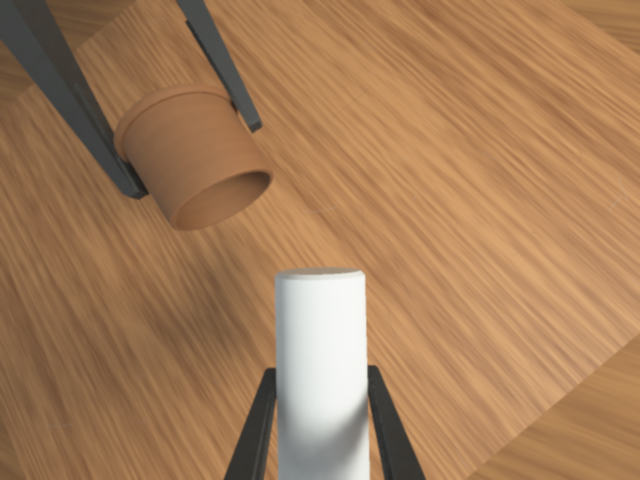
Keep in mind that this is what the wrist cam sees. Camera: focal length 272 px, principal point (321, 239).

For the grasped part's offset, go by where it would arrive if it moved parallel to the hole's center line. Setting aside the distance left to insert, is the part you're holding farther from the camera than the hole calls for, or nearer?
Farther
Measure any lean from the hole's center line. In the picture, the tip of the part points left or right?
right
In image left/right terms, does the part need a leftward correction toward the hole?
Yes
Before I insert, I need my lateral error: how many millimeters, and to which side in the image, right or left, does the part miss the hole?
12.4 mm, right
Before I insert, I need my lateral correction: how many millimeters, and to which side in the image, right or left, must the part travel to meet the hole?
12.4 mm, left
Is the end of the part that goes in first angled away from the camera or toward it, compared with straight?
toward
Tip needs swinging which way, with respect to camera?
Away from the camera.
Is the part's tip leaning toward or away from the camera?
It's leaning toward the camera.
